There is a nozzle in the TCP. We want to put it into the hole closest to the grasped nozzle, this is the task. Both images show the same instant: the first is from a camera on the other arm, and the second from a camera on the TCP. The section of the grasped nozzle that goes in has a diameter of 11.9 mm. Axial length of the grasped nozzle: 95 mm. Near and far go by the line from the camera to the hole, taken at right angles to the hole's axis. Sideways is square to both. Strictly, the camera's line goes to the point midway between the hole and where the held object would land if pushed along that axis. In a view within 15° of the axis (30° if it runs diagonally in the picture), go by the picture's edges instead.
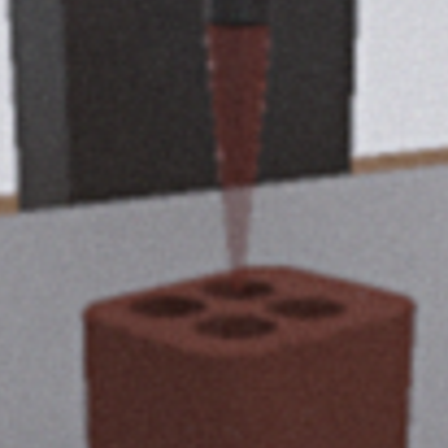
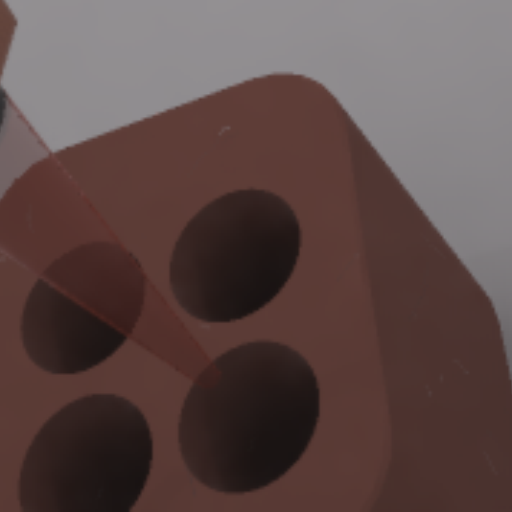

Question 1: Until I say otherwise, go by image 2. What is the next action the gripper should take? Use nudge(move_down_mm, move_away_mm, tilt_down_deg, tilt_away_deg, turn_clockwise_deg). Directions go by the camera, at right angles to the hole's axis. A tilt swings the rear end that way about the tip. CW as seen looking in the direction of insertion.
nudge(0.1, -1.6, 0, 0, 0)
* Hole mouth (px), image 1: (235, 326)
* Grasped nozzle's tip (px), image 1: (237, 289)
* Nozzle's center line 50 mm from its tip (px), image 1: (238, 21)
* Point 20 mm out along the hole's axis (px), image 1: (235, 225)
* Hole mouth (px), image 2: (248, 415)
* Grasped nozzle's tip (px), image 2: (210, 378)
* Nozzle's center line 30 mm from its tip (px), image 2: (64, 240)
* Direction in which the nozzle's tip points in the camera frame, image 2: [0.45, 0.63, 0.64]
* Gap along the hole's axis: 7.0 mm
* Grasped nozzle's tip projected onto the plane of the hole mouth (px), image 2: (239, 406)
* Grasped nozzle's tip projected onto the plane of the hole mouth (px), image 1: (236, 324)
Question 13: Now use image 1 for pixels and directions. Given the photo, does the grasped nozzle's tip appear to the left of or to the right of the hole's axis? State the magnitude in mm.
Right, 0.3 mm
